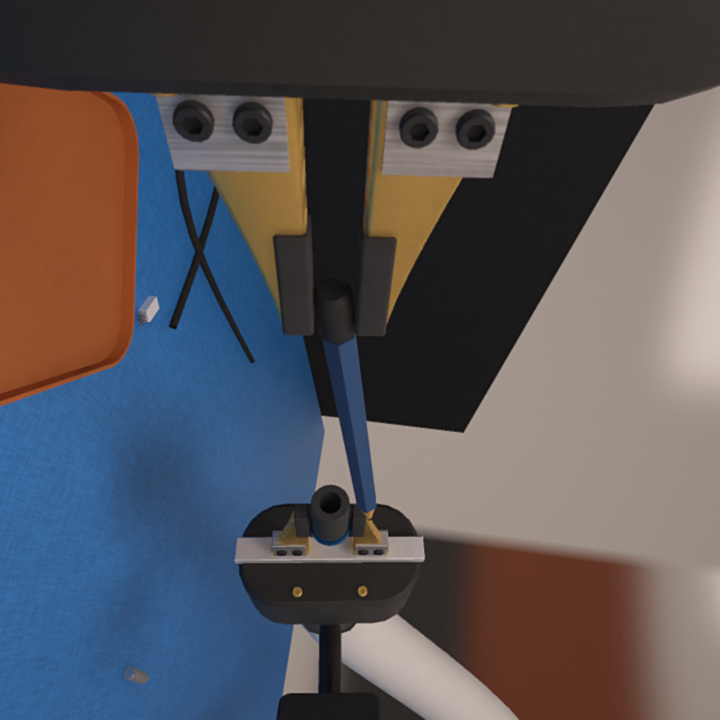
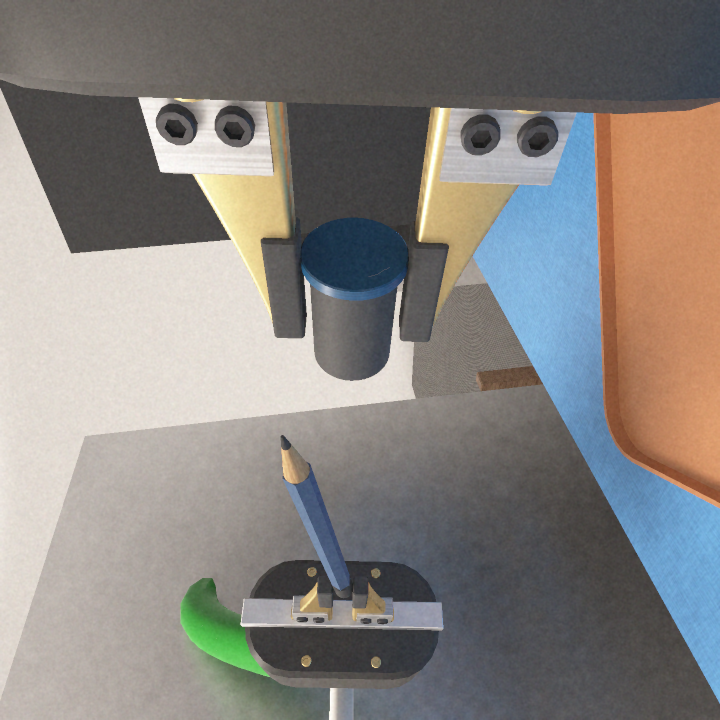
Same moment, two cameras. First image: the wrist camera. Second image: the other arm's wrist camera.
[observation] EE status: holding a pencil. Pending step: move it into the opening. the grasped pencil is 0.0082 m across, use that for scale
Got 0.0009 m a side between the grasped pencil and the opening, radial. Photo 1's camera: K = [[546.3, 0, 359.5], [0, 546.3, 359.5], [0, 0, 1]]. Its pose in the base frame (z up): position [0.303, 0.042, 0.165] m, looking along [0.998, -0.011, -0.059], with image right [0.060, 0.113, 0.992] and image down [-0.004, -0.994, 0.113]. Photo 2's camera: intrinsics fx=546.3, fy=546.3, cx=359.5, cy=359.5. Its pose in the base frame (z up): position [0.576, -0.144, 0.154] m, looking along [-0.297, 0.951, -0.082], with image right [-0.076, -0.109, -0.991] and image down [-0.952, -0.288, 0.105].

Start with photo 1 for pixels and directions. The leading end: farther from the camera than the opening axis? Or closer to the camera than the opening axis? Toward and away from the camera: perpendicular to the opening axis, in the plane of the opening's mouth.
Closer

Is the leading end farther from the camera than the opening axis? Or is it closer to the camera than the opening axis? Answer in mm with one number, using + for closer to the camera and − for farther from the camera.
12

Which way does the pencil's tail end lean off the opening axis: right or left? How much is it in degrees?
Left, 7°

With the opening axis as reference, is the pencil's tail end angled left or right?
Left
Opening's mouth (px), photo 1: x=330, y=502
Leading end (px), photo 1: x=369, y=519
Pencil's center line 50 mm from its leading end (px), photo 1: x=361, y=468
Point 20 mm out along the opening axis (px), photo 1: x=330, y=485
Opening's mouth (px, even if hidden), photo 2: x=352, y=350
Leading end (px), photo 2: x=282, y=436
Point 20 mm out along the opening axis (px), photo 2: x=350, y=399
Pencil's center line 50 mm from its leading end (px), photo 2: x=314, y=515
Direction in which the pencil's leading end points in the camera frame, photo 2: [-0.09, -0.60, -0.80]
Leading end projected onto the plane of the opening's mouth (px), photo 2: x=275, y=398
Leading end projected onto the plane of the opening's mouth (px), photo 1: x=367, y=532

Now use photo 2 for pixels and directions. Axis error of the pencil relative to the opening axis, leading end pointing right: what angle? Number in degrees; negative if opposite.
-7

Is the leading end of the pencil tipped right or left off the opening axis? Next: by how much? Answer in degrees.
Left, 7°
